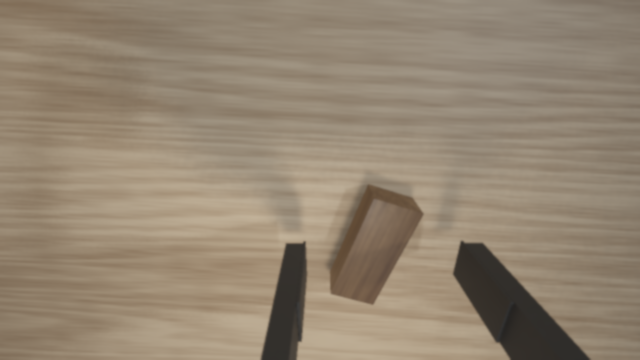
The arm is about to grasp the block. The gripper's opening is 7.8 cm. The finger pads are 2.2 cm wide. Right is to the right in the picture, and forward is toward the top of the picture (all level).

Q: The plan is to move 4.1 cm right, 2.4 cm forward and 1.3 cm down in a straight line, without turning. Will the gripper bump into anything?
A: Yes
